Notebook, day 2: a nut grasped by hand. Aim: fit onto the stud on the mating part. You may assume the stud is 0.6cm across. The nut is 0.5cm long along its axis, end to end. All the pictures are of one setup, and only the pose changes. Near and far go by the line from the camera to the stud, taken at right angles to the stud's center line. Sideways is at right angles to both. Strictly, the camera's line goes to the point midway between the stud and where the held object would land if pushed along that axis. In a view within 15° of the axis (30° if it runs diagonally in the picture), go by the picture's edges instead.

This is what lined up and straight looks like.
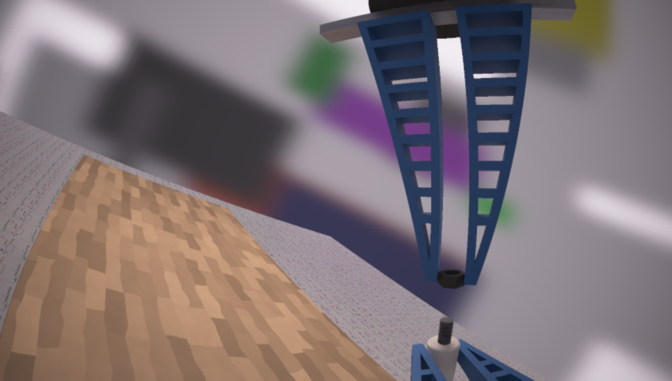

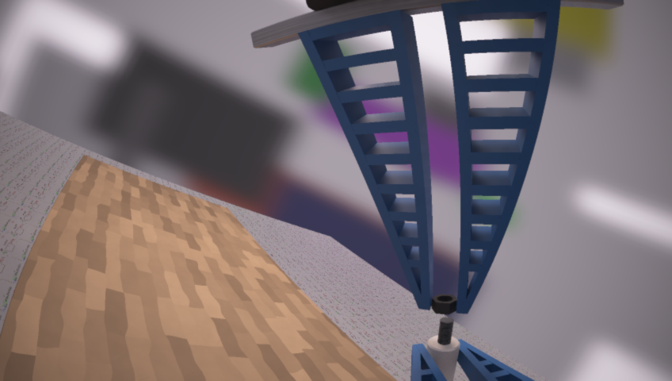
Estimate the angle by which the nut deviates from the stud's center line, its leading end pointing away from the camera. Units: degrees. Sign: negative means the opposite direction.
0.0
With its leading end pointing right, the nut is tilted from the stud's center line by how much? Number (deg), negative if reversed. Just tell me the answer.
+2.4
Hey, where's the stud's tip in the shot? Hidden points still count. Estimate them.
(447, 319)
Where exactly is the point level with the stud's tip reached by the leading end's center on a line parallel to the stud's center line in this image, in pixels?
(443, 318)
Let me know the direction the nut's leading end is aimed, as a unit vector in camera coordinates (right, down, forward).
[0.04, 1.00, 0.02]

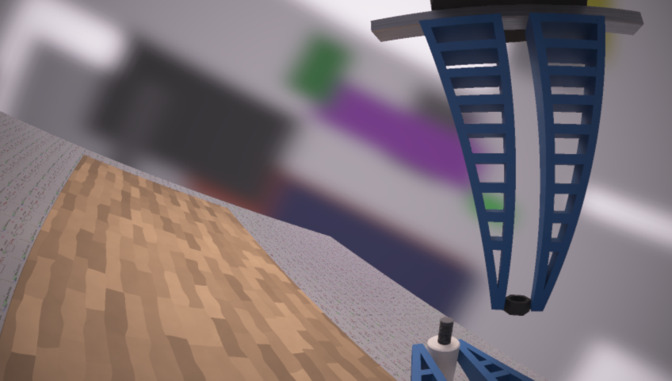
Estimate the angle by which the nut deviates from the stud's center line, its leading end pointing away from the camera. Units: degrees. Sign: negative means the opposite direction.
-2.7
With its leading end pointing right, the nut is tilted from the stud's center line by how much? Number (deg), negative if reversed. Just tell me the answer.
-0.3
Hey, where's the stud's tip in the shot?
(447, 319)
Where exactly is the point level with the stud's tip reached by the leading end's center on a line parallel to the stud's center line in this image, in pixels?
(512, 329)
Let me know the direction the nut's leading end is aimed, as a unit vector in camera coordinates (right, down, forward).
[-0.03, 1.00, 0.00]

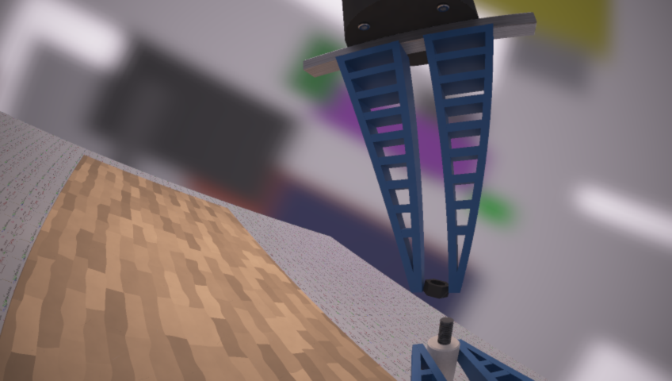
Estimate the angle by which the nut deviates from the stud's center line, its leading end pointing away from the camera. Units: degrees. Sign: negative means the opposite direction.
-3.5
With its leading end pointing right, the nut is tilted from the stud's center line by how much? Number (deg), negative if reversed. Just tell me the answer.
-8.7
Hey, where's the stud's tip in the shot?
(447, 319)
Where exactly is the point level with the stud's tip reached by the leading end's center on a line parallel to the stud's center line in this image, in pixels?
(433, 314)
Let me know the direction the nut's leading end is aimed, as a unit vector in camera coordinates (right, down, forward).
[-0.16, 0.99, 0.03]

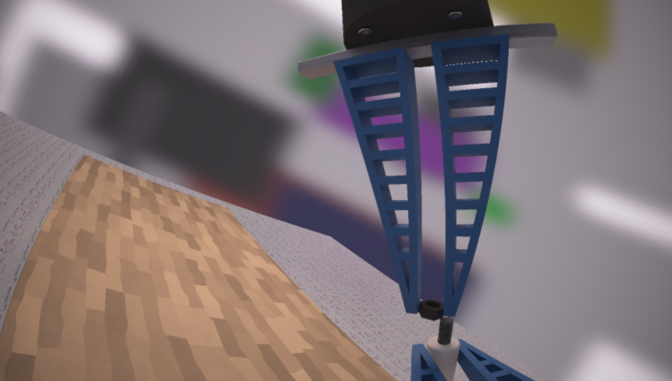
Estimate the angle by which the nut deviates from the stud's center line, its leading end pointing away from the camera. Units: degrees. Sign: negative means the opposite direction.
+0.3
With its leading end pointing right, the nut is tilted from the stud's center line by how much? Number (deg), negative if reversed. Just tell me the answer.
-7.9
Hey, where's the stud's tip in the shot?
(447, 319)
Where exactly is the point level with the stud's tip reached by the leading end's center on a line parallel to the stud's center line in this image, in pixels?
(430, 317)
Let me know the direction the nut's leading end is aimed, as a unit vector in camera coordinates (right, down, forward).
[-0.13, 0.99, 0.09]

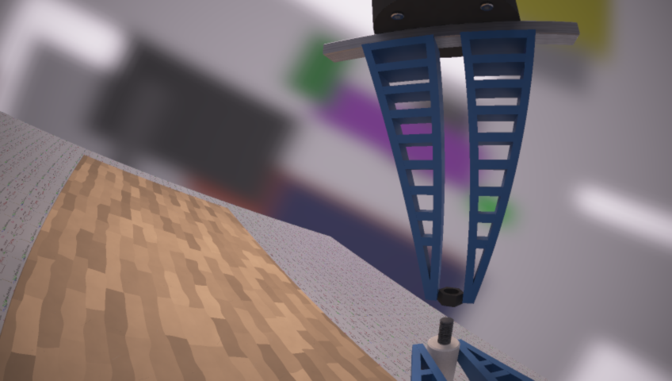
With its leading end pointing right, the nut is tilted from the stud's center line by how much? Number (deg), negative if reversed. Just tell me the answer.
-2.5
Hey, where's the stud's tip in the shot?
(447, 319)
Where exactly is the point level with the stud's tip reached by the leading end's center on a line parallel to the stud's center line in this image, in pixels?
(448, 315)
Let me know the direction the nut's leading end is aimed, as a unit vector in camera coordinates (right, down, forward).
[-0.04, 1.00, 0.05]
